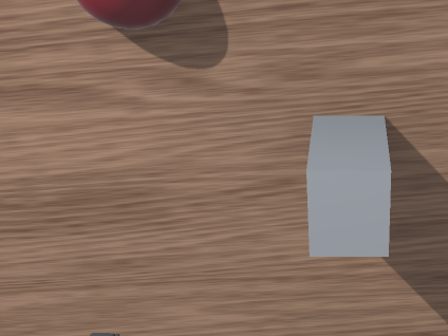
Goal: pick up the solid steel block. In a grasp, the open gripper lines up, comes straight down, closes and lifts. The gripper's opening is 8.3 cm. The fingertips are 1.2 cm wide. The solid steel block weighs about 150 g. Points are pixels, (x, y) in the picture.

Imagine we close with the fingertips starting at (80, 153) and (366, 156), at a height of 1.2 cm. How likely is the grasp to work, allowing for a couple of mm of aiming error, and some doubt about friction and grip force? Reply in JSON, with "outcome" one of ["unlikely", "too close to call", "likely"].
{"outcome": "unlikely"}
